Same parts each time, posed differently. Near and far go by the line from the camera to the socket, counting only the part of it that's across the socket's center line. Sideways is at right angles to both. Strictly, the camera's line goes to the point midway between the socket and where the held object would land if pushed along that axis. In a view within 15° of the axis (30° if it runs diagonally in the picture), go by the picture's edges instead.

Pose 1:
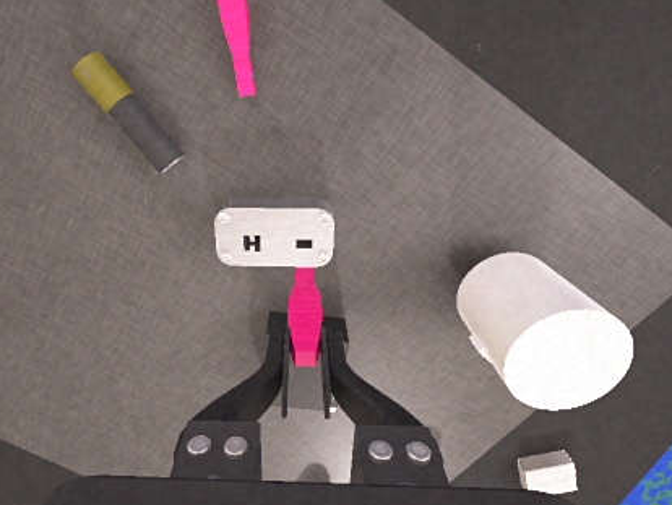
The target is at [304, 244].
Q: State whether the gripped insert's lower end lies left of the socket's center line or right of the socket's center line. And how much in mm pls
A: 0.0 mm
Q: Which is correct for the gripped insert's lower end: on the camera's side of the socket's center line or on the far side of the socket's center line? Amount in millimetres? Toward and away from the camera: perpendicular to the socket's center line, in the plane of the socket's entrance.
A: 0.0 mm

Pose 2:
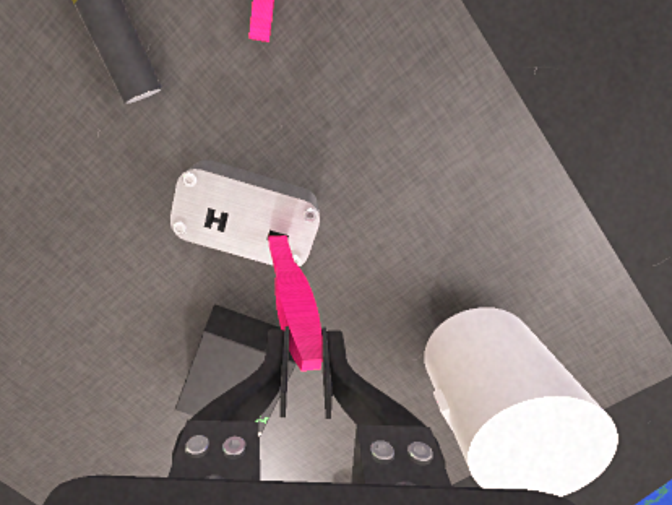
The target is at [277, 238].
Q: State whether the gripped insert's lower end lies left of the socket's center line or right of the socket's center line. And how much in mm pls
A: 0.0 mm
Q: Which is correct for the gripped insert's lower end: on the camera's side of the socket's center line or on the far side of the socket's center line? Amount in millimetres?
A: 0.1 mm to the camera's side

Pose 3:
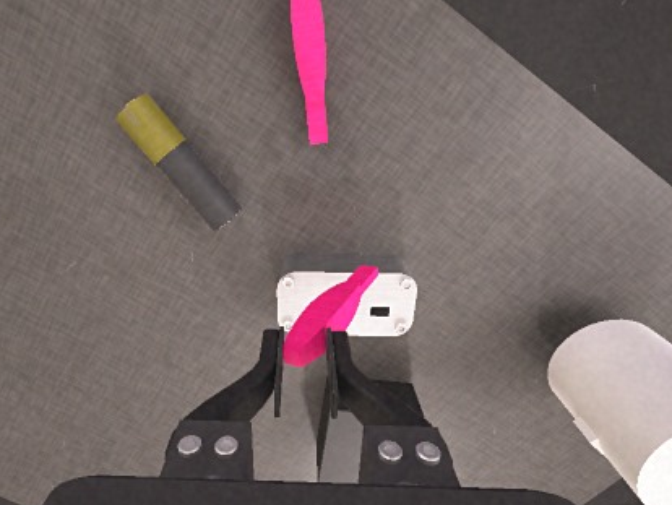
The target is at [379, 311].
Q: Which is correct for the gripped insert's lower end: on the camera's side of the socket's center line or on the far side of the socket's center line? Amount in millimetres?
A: 24.3 mm to the camera's side

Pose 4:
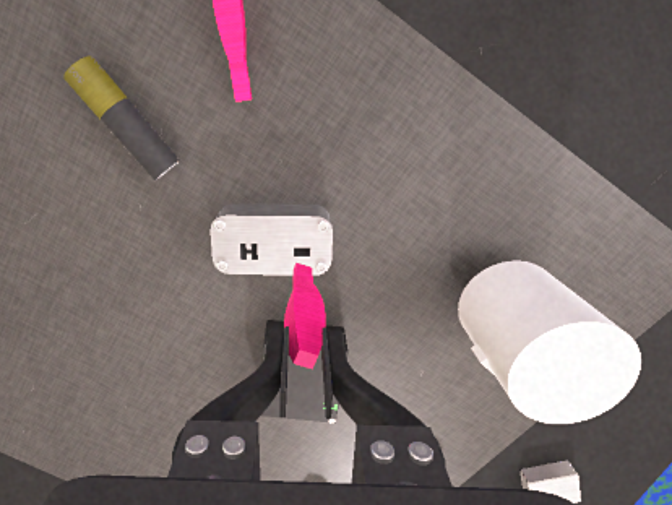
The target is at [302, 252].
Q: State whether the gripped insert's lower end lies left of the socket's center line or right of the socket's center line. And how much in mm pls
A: 0.2 mm right
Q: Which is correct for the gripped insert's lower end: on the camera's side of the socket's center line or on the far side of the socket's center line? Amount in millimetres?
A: 3.4 mm to the camera's side

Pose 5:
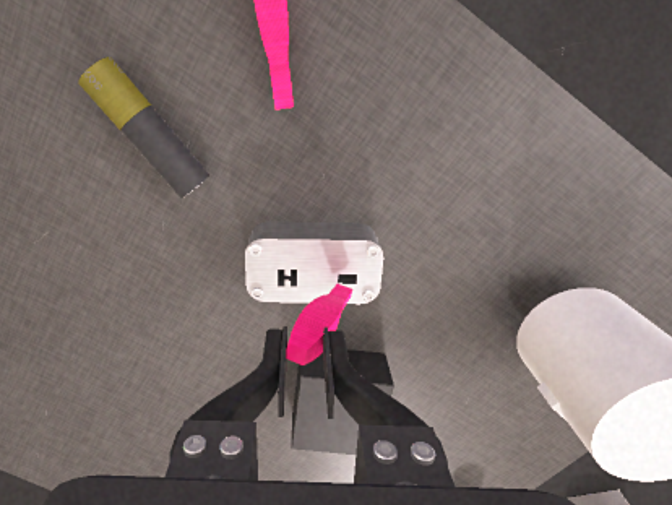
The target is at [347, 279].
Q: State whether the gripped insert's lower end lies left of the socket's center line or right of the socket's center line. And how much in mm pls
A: 2.5 mm left
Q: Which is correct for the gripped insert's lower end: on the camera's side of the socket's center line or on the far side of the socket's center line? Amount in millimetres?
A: 2.7 mm to the far side
